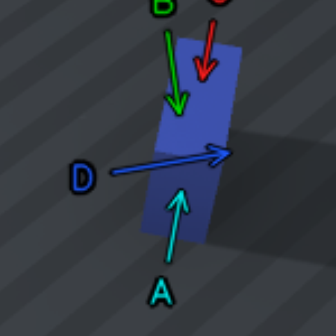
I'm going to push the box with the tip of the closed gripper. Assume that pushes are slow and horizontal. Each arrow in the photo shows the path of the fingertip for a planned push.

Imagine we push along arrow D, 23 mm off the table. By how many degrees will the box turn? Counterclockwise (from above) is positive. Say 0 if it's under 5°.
48

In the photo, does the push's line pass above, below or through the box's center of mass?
Below it

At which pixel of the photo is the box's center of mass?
(191, 140)

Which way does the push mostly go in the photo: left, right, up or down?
right

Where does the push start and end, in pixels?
From (112, 172) to (228, 152)
